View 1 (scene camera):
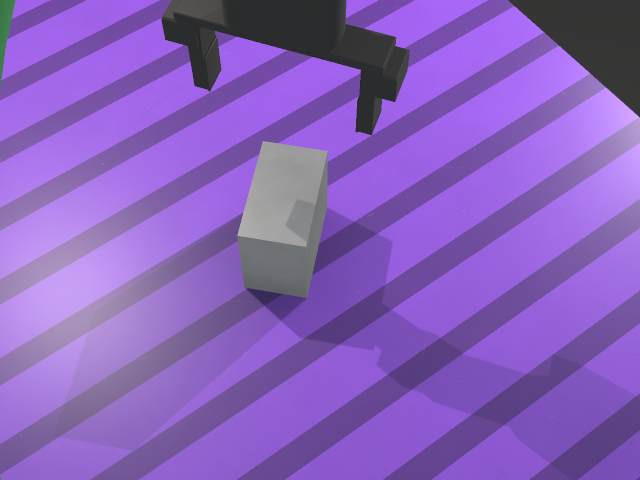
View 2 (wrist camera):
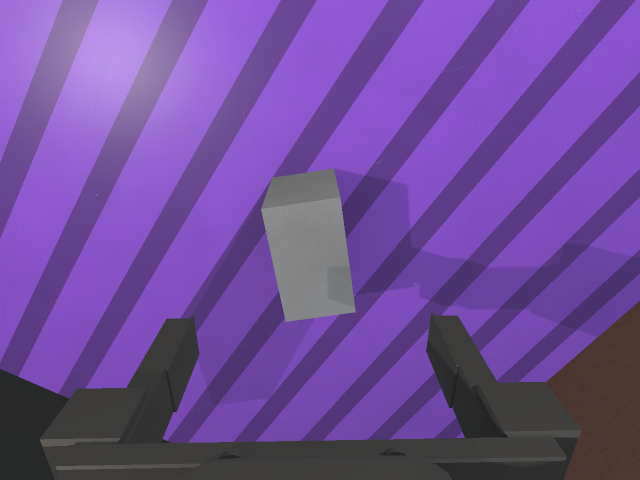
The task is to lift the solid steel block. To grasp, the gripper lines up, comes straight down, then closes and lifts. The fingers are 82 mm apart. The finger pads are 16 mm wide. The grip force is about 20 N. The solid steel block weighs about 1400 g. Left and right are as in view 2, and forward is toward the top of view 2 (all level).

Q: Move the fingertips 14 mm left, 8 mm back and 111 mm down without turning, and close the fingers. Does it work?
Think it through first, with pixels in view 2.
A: Open fingertips: (223, 236) and (355, 235)
Their height above the table: 27 mm
Way in: clear.
The fingers overlap it by 36 mm from their tips.
Width at the pads: 40 mm
Once gripped, the pads press on it head-on.
Weight: about 1400 g
Center of mass: (311, 240), 1 mm horizontally from the middle of where it's gripped
The pads can hold that.
Answer: Yes.

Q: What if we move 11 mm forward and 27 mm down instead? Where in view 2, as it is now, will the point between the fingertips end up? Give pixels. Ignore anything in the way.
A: (312, 270)

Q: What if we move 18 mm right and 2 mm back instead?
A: (363, 337)

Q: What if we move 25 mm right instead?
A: (384, 333)

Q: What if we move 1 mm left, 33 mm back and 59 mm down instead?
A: (311, 317)
